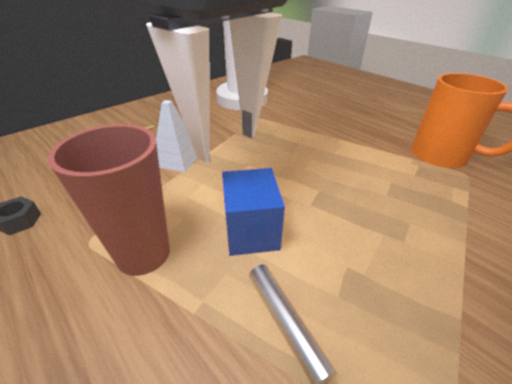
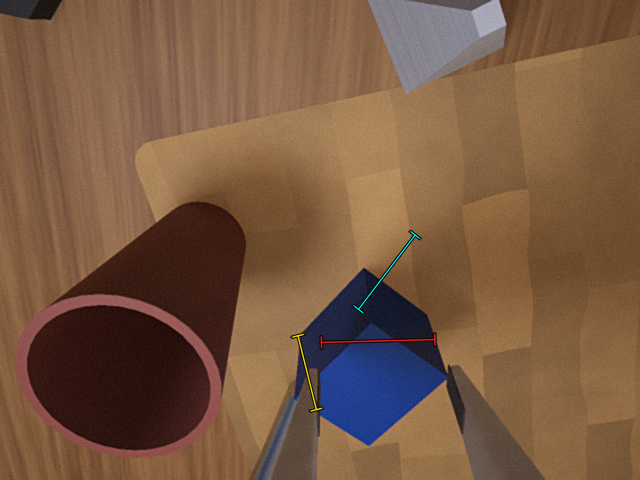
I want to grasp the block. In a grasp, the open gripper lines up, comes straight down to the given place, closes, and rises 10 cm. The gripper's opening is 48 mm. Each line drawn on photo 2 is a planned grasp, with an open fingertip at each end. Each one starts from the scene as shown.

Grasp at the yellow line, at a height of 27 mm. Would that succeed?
No.

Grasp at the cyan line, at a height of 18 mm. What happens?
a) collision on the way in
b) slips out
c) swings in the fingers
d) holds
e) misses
a
